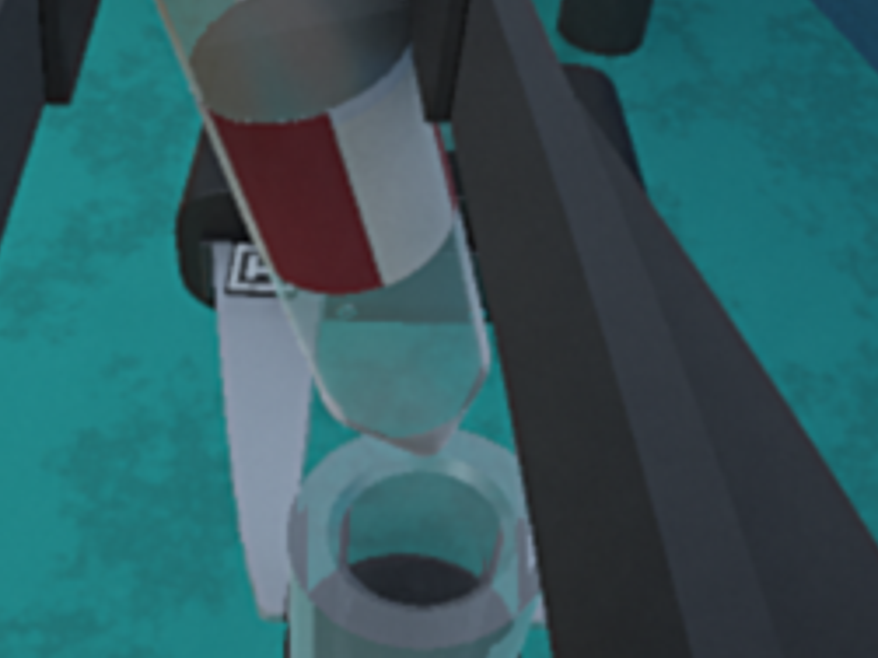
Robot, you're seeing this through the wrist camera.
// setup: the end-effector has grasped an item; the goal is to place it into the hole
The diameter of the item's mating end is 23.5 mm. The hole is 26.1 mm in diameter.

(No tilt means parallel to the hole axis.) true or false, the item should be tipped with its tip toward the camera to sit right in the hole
true
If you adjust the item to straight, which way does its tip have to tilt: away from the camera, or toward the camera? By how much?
Toward the camera, 6 degrees
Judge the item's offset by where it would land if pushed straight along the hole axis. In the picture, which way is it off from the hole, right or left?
left
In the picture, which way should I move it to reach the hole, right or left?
right
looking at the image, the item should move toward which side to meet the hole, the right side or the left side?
the right side
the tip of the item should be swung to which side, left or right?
left
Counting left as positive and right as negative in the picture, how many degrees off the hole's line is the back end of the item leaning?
12°
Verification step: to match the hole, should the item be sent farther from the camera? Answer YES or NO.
NO
